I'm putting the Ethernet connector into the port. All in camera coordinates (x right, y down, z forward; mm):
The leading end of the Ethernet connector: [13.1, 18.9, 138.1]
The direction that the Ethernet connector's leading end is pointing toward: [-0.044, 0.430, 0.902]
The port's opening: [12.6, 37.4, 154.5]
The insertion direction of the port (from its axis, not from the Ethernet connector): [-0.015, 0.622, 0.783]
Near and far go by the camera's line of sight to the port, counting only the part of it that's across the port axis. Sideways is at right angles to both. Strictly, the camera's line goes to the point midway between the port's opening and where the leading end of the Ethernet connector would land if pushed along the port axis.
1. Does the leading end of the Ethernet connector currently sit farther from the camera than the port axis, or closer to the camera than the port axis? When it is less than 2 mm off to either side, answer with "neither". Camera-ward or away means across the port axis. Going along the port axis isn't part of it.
Farther
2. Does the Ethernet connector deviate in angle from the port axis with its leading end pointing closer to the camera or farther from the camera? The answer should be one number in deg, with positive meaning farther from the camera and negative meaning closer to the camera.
12
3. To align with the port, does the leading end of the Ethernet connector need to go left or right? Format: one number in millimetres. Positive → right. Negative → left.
0.8
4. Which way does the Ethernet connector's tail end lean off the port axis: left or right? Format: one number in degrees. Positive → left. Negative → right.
-4
